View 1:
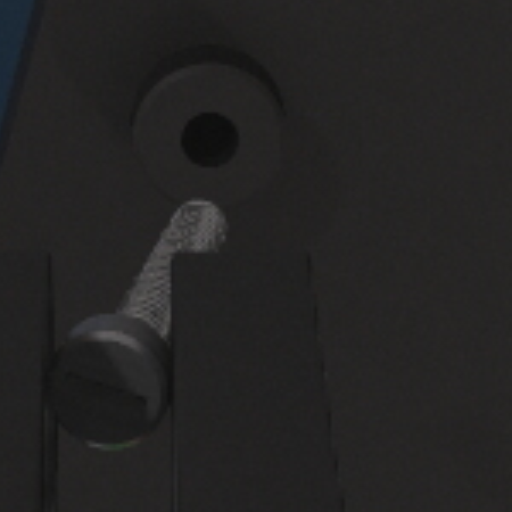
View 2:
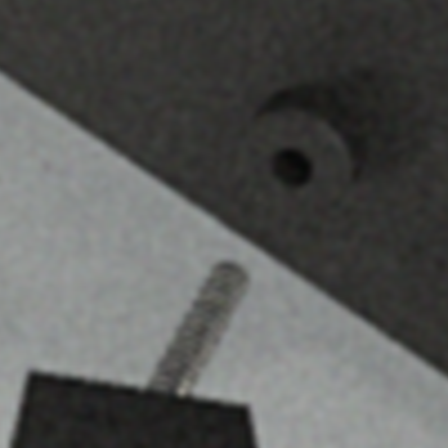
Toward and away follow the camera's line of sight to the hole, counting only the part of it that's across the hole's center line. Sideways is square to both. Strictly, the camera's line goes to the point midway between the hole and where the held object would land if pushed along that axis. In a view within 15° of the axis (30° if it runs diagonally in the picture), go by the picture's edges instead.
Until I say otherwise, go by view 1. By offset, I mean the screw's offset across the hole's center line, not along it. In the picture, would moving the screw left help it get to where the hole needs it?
No
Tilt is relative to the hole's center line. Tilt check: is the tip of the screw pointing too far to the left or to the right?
right
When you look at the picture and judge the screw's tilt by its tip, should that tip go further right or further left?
The tip should go further left.
